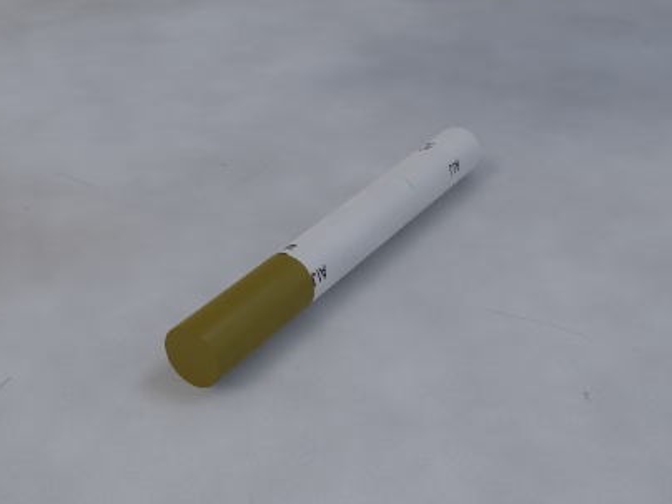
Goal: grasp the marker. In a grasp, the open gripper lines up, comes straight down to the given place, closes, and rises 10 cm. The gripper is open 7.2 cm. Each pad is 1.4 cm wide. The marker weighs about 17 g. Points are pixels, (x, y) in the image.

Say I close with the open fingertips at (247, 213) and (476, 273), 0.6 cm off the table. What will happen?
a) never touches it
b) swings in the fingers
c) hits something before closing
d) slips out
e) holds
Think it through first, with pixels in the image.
Way in: clear.
The fingers overlap it by 1.0 cm from their tips.
Width at the pads: 1.5 cm
Once gripped, the pads press on it about 5° from head-on.
Weight: about 17 g
Center of mass: (348, 235), 0.0 cm horizontally from the middle of where it's gripped
The pads can hold that.
Answer: e
